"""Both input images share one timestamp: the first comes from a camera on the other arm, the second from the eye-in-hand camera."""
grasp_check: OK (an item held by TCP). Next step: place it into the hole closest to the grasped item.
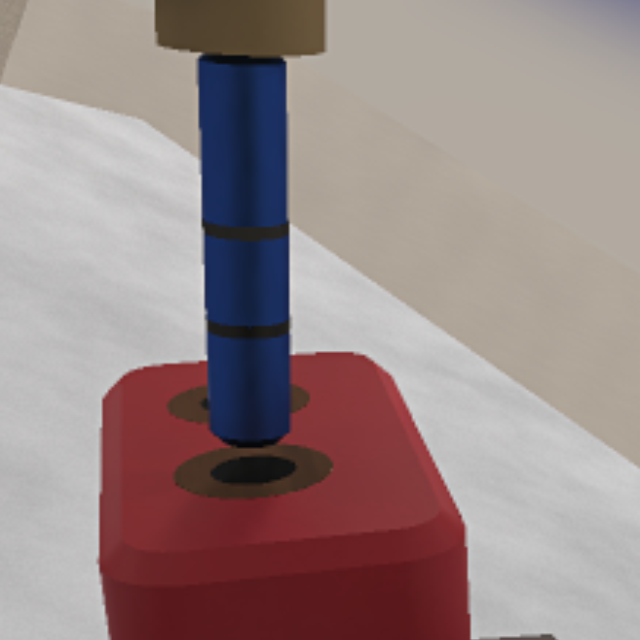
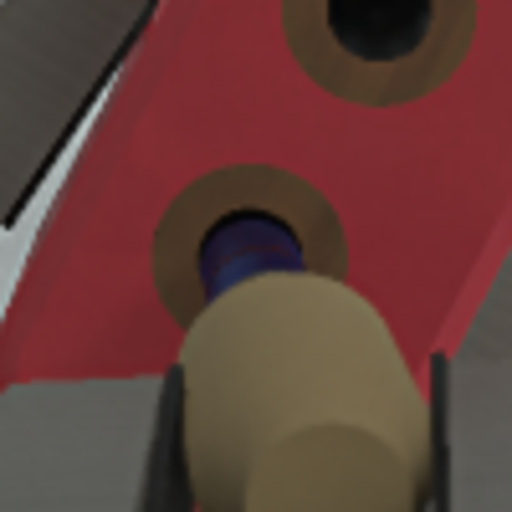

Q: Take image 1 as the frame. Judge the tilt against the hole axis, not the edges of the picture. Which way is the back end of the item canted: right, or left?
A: It's canted right.

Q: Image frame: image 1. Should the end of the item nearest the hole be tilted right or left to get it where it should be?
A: right
